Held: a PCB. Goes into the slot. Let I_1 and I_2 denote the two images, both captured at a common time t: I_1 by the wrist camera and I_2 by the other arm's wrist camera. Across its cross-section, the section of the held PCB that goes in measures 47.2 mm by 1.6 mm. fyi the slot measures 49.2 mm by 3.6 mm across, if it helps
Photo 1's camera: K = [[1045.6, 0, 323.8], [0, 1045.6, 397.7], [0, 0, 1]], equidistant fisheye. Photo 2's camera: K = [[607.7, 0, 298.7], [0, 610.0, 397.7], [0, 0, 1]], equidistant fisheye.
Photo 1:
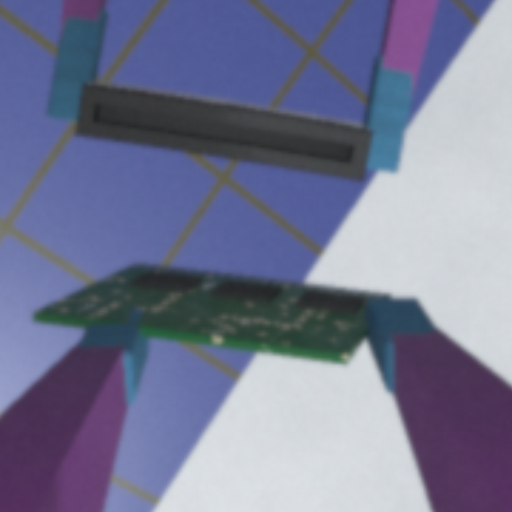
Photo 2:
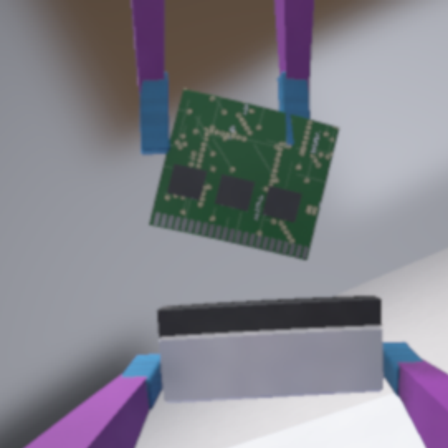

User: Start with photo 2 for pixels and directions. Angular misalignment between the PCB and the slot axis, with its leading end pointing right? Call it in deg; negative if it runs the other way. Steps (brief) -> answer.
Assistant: Leading end at (228, 242)
30 mm back along its center line: (252, 143)
If it were straight, that would be at (223, 140)
The difference has a component of 28.9 px right
At about 3.47 px/mm, that's 28.9 / 3.47 = 8.3 mm
Its back end leans asin(8.3 / 30) = 16° that way, so its leading end points left
Answer: -16

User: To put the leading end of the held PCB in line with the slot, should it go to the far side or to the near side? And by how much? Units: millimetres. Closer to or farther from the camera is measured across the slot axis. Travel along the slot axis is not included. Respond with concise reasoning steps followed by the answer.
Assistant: Leading end at (228, 242), slot at (268, 300)
Gap along the axis ≈ 15.8 mm
Pushed straight in, it lands at (231, 296)
Its miss has a component of 6.1 px to the far side
Scale that way ≈ 0.25 px/mm
Offset = 6.1 / 0.25 = 24.4 mm
Answer: 24.4 mm to the near side

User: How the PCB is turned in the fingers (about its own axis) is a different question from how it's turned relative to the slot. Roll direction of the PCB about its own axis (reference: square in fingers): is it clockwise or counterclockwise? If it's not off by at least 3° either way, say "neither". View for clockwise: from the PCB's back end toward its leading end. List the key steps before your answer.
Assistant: Across its leading end, its midline runs from (150, 225) to (305, 260)
Square in the fingers, that would run from (149, 225) to (303, 260)
So it's rolled about 6° clockwise
Answer: clockwise

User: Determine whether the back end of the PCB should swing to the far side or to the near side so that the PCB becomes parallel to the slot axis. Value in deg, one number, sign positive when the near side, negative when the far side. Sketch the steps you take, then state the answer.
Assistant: If it were straight, the PCB would be seen about 91° from end-on
It's seen about 92° from end-on
Its back end leans 92 - 91 = 1° to the far side, so its leading end points to the near side
Answer: 1

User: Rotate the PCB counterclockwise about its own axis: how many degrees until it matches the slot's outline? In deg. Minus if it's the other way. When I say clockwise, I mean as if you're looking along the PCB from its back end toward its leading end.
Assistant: -6

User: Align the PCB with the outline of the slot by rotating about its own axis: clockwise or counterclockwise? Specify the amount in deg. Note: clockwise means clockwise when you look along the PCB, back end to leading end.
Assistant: 6° clockwise
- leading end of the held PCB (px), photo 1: (260, 281)
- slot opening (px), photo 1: (223, 132)
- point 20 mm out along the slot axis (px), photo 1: (221, 140)
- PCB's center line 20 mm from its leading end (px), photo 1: (227, 305)
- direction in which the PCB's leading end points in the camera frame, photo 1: [0.21, -0.29, 0.93]
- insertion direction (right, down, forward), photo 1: [-0.07, -0.32, 0.94]
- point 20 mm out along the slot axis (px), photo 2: (265, 221)
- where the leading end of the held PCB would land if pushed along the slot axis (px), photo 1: (259, 263)
